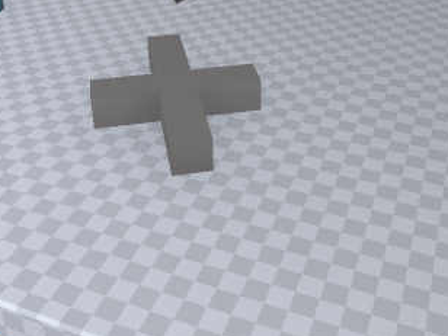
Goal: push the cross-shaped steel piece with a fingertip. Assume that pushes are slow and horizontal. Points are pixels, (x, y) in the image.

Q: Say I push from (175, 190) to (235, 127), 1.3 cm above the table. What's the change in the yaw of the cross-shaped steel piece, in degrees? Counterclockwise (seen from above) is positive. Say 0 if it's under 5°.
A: 25
